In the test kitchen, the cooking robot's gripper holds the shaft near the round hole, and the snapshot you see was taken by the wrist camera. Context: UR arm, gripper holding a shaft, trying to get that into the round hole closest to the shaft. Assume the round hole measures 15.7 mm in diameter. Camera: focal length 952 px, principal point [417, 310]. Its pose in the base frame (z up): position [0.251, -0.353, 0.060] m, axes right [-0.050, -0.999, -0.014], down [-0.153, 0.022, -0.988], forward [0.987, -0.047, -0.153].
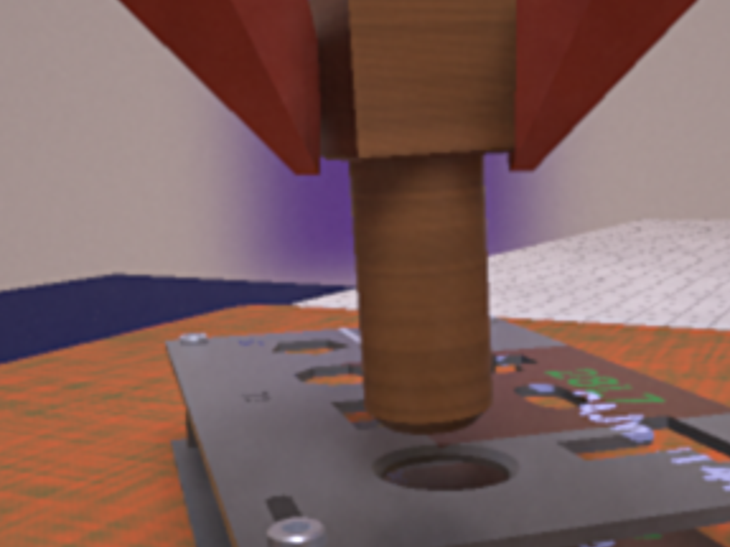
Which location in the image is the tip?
[429, 419]
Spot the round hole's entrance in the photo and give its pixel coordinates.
[445, 465]
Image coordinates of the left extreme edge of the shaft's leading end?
[382, 421]
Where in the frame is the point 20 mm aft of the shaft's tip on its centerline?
[420, 249]
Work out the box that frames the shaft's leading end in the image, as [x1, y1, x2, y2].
[382, 405, 476, 434]
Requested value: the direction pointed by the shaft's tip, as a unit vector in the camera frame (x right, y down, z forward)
[0.05, 0.98, 0.19]
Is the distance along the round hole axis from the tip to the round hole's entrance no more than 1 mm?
no
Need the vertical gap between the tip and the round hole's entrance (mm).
6.8
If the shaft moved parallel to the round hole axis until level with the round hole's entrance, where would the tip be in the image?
[430, 475]
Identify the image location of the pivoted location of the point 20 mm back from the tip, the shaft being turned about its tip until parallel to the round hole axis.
[427, 248]
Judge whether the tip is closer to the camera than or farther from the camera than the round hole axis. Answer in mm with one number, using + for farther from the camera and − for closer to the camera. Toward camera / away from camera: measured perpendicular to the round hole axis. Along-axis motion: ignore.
-3.7
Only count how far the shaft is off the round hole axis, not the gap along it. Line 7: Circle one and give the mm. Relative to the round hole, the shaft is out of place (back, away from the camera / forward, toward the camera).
Forward, toward the camera, 3.7 mm
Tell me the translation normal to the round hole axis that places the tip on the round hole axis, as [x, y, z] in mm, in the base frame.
[3.6, -2.1, 0.0]
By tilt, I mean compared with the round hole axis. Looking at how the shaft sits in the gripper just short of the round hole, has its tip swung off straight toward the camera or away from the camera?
Its tip has swung 2° away from the camera.
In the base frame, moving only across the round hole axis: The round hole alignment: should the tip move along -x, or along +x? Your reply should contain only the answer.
+x
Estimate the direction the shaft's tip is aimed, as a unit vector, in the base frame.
[0.03, -0.04, -1.00]
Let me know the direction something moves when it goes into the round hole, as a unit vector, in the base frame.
[0.00, 0.00, -1.00]
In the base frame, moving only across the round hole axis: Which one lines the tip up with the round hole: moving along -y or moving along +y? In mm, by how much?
2.1 mm -y
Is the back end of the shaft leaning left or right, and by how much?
Left, 2°
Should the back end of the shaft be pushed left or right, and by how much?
Right, 2°
